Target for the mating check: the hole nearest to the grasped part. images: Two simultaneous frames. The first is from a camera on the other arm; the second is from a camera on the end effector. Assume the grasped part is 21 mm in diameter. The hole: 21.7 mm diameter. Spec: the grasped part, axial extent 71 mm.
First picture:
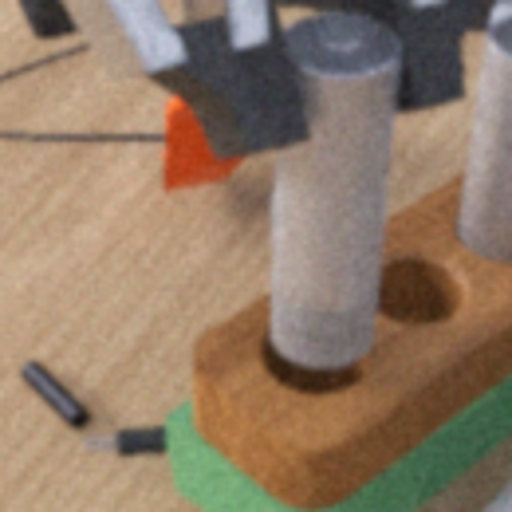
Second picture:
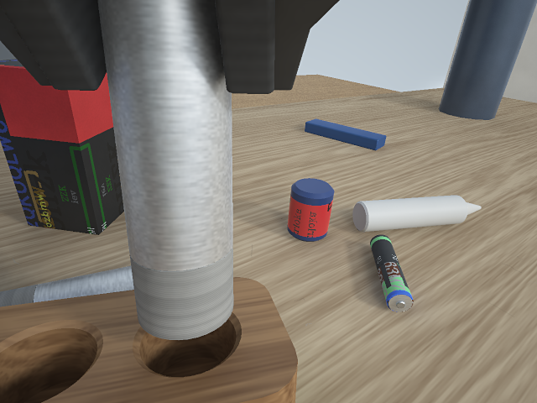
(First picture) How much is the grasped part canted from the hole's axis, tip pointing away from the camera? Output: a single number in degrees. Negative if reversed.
0

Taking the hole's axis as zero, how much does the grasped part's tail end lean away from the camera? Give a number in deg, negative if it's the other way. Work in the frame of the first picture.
0

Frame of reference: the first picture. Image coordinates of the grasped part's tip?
(322, 333)

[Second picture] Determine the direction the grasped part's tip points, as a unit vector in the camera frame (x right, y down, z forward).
[-0.03, 0.94, 0.33]

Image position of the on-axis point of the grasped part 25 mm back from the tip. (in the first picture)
(328, 240)

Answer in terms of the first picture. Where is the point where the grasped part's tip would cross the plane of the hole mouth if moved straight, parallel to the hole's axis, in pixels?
(320, 355)

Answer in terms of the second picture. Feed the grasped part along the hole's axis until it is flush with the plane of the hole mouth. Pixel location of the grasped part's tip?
(188, 330)

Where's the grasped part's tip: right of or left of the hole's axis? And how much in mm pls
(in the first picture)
0.7 mm right

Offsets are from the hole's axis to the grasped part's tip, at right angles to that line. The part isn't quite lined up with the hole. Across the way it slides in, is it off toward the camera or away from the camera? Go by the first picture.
toward

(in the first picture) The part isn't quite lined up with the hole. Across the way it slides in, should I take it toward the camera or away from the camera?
away

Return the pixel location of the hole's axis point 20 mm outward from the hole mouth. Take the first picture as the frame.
(322, 281)

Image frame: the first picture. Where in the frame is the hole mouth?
(317, 352)

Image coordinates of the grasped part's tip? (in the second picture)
(187, 308)

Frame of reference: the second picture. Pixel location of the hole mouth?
(188, 333)

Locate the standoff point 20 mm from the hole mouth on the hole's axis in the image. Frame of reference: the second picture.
(183, 256)

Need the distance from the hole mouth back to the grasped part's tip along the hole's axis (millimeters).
6.4
